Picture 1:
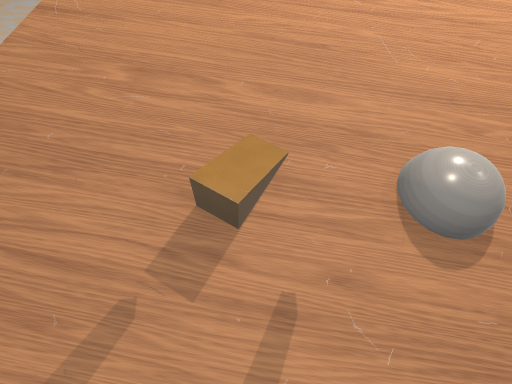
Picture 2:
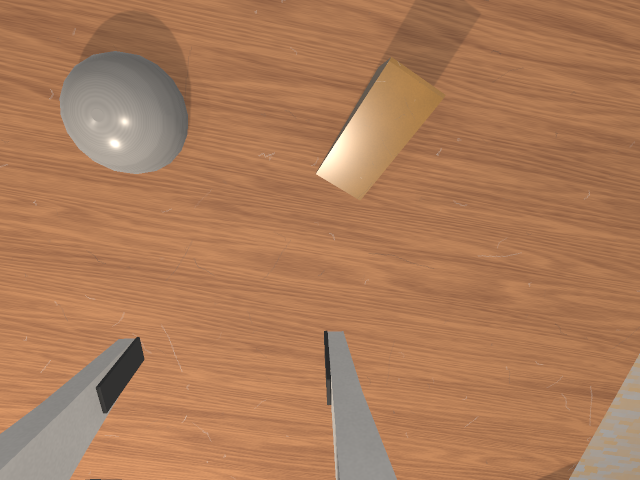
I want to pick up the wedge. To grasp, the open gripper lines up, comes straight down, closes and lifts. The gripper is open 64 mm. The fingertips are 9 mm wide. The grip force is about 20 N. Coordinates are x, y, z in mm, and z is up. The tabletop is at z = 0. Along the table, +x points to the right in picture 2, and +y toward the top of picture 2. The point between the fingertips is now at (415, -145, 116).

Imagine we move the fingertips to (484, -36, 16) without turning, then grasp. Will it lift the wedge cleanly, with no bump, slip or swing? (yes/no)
no

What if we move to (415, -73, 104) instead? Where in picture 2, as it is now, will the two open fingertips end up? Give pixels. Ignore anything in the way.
(124, 135) and (323, 129)

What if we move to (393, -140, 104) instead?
(99, 317) and (267, 312)
